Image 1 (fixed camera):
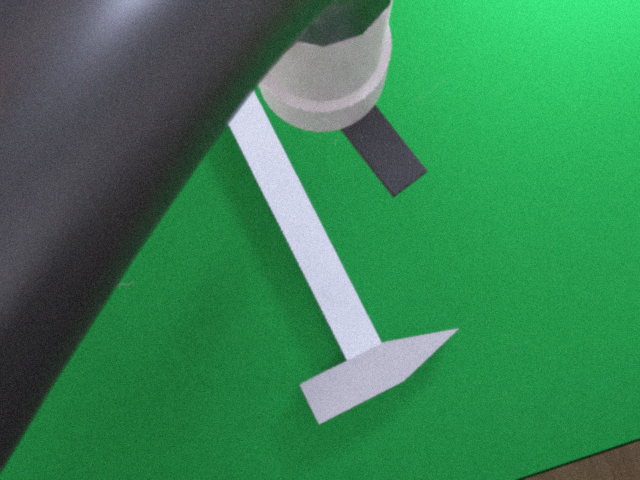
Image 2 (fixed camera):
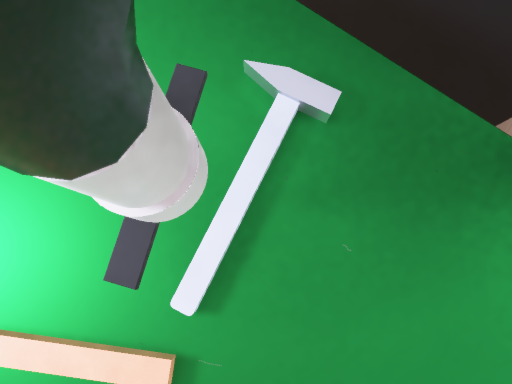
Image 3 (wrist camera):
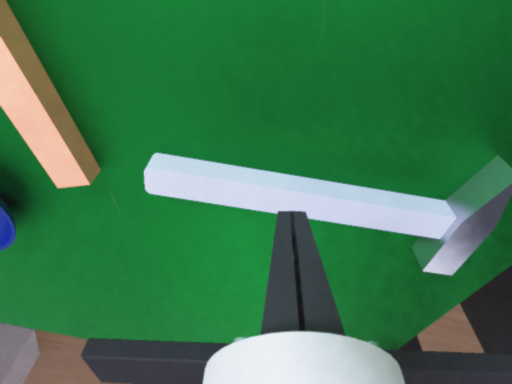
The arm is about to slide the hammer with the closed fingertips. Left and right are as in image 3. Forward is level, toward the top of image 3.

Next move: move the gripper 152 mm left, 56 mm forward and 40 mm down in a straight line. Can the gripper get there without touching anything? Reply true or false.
true
